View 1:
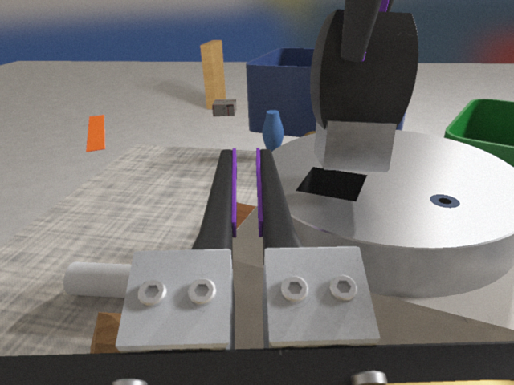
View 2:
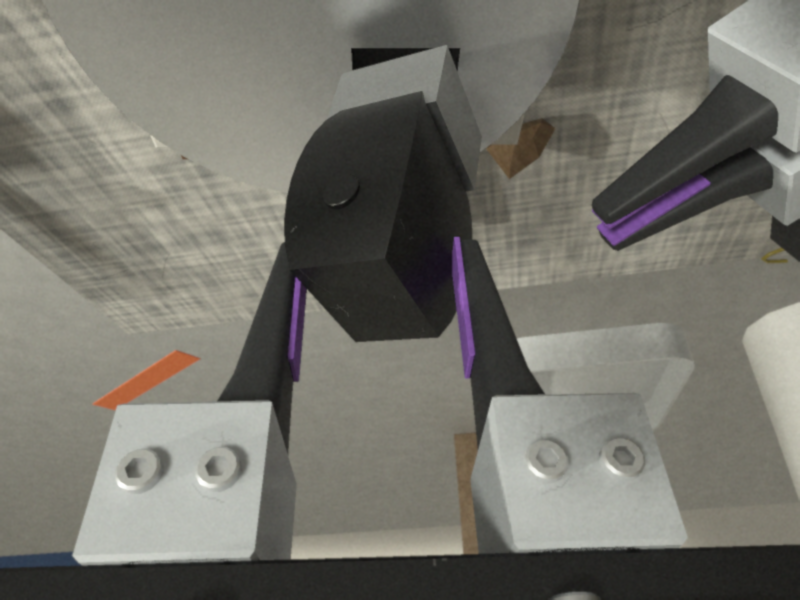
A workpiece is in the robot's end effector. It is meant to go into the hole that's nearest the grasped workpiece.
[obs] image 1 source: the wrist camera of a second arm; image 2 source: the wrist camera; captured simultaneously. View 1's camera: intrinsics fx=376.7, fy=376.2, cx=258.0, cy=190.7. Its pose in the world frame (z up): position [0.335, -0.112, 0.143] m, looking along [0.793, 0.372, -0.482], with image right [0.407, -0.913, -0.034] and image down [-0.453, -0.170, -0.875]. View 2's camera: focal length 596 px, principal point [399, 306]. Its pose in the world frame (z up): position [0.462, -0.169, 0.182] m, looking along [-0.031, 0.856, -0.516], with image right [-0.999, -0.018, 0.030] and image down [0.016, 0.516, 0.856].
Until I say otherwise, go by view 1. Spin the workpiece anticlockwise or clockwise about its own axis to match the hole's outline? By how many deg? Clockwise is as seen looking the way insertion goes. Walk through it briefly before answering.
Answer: Across its tip, its midline runs from [319, 162] to [377, 164]
Matched to the hole, that would run from [320, 159] to [378, 167]
So it's rolled about 24° anticlockwise
So: clockwise, 24°
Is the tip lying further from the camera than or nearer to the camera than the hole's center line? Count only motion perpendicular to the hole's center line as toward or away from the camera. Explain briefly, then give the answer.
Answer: View 1: tip at [348, 163], hole at [332, 182]
View 2: tip at [414, 102], hole at [404, 93]
Let g be the gap along the axis, d the offset away from view 1's camera, and s the offset to the right in view 1
s ≈ 4.9 mm
In view 1 it looks 7.0 mm out along the axis: 0.89 g + 0.46 d - 0.01 s = 7.0
In view 2 it looks 1.9 mm across the axis (right is positive): -0.99 d - 0.13 s = 1.9
Solving: g = 9.2 mm, d = -2.6 mm
So: nearer
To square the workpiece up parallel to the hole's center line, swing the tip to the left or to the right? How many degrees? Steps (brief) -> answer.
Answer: Tip at [348, 163]
30 mm back along its center line: [359, 72]
If it were straight, that would be at [356, 73]
The difference has a component of 3.8 px to the right
At about 3.3 px/mm, that's 3.8 / 3.3 = 1.2 mm
Its tail end leans asin(1.2 / 30) = 2° that way, so its tip points to the left
So: right, 2°
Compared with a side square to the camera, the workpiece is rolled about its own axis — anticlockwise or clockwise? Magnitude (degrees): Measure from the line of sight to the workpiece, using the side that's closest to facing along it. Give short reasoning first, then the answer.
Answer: Across its tip, its midline runs from [319, 162] to [377, 164]
Square to the camera, that would run from [319, 160] to [378, 166]
So it's rolled about 15° anticlockwise
So: anticlockwise, 15°
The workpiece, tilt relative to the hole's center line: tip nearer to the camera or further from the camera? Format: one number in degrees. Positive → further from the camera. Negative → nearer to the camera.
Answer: -11
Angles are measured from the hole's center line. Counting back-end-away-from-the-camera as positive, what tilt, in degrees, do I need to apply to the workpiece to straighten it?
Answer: -11 degrees
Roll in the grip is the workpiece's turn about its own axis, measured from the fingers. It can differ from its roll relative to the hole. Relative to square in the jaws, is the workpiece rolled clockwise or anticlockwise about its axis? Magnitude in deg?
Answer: anticlockwise, 24°
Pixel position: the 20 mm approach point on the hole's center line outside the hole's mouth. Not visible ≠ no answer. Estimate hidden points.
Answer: [336, 130]
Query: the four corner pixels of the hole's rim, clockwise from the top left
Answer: [312, 166], [367, 174], [356, 201], [295, 190]
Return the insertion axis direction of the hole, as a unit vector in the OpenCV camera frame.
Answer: [0.03, 0.88, 0.48]
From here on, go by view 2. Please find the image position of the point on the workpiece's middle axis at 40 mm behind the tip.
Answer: [376, 270]
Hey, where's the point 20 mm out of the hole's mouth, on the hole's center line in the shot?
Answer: [408, 163]
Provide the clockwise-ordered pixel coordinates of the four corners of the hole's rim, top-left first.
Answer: [350, 48], [460, 47], [450, 131], [355, 132]
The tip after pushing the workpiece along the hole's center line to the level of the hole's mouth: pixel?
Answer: [412, 71]
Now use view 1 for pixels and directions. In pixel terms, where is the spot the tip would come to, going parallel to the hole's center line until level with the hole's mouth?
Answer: [346, 186]
